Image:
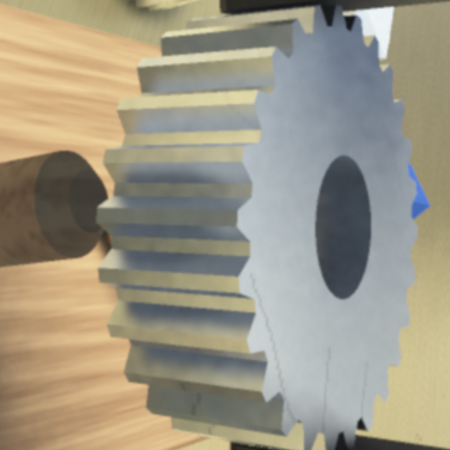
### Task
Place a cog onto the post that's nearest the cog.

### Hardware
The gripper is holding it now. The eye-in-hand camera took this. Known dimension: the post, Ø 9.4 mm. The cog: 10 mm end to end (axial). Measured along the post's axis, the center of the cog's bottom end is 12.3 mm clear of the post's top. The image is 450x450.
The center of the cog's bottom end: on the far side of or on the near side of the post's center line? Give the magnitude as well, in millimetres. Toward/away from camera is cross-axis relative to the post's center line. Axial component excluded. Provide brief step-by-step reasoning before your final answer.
Leading end at (221, 223), post at (89, 201)
Gap along the axis ≈ 12.3 mm
Pushed straight on, it lands at (98, 239)
Its miss has a component of 3.6 px to the far side
Scale that way ≈ 7.31 px/mm
Offset = 3.6 / 7.31 = 0.5 mm
So: 0.5 mm to the far side
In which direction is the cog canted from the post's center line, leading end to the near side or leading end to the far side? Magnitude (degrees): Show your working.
If it were straight, the cog would be seen about 59° from end-on
It's seen about 60° from end-on
Its rear end leans 60 - 59 = 1° to the far side, so its leading end points to the near side
So: 1° to the near side
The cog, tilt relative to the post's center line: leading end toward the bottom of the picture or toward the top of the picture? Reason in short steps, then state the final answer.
Leading end at (221, 223)
10 mm back along its center line: (341, 226)
If it were straight, that would be at (339, 207)
The difference has a component of 19.1 px toward the bottom of the picture
At about 13.94 px/mm, that's 19.1 / 13.94 = 1.4 mm
Its rear end leans asin(1.4 / 10) = 8° that way, so its leading end points toward the top of the picture
So: up
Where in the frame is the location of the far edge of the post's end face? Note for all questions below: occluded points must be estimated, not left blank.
(108, 198)
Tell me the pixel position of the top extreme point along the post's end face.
(85, 169)
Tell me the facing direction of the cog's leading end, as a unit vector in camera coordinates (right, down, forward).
[-0.83, 0.02, 0.56]
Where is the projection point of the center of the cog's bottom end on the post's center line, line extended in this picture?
(211, 181)
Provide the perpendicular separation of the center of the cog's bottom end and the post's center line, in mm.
3.3
